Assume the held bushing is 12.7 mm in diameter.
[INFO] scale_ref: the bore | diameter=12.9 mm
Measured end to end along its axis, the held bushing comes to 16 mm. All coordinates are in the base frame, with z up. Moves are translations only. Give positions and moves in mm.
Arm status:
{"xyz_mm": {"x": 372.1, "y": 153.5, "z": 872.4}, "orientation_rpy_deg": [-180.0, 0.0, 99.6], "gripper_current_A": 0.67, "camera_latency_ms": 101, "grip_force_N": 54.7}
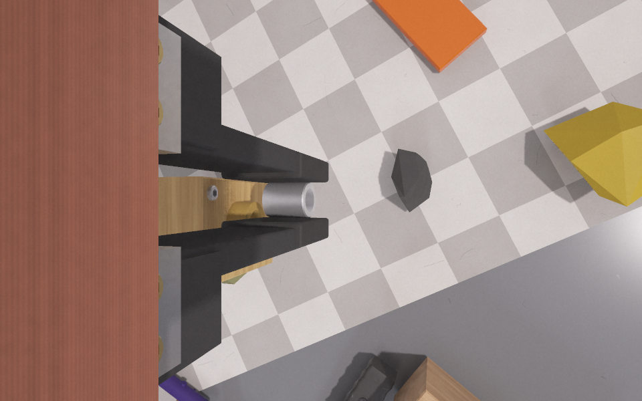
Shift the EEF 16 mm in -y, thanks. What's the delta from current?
{"x": 0.0, "y": -16.0, "z": 0.0}
